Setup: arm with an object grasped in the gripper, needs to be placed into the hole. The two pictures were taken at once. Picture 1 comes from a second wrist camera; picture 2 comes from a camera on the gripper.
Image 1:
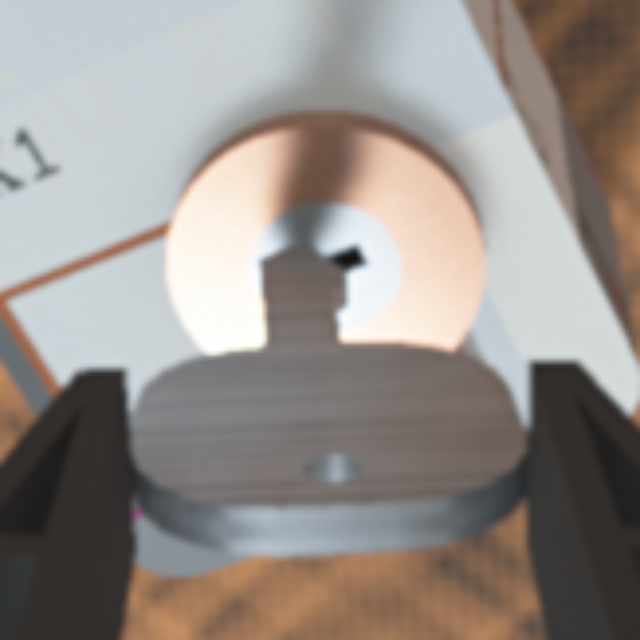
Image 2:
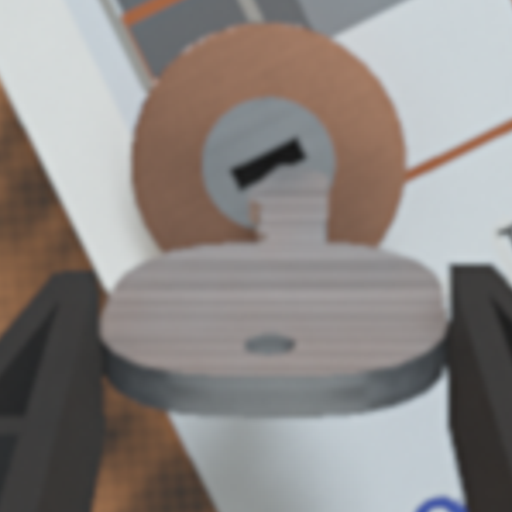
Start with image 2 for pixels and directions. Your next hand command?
Tilt the object's tail end 6 deg right and 11 deg up in the image, pivoting on its tip. Turn it 24 deg counterclockwise, as seen from its tail end. Shift the object 2.3 mm left and 1.4 mm up in the image. Then push it straight in.
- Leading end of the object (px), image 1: (299, 257)
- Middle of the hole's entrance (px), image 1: (325, 268)
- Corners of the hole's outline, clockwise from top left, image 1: (279, 272), (358, 241), (370, 264), (292, 295)
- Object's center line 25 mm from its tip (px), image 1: (316, 369)
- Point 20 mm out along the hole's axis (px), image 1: (315, 397)
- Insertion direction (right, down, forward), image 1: [0.09, -0.47, 0.88]
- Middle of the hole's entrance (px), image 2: (268, 164)
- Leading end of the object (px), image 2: (290, 177)
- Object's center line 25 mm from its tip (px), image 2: (280, 267)
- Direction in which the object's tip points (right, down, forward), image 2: [0.10, -0.27, 0.96]
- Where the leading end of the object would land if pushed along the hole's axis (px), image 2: (290, 177)
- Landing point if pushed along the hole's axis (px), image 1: (299, 254)
